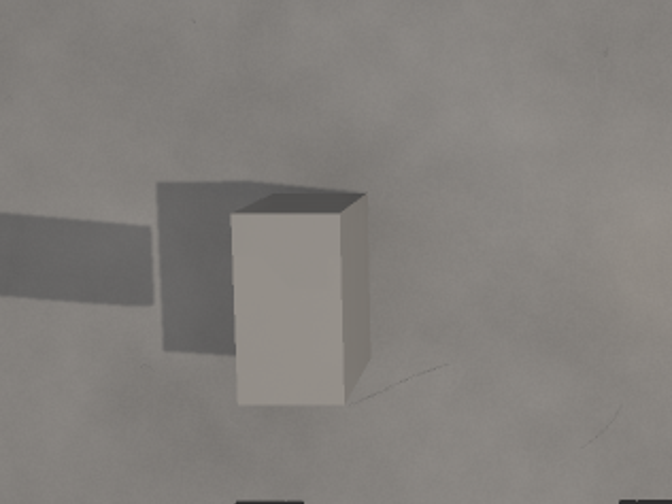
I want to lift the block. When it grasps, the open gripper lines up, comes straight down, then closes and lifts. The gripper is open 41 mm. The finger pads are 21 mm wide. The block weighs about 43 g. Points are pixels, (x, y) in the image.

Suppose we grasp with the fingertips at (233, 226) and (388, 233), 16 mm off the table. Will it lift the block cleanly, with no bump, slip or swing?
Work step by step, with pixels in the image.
Way in: clear.
The fingers overlap it by 23 mm from their tips.
Width at the pads: 26 mm
Once gripped, the pads press on it head-on.
Weight: about 43 g
Center of mass: (306, 292), 18 mm horizontally from the middle of where it's gripped
The pads can hold that.
Answer: Yes
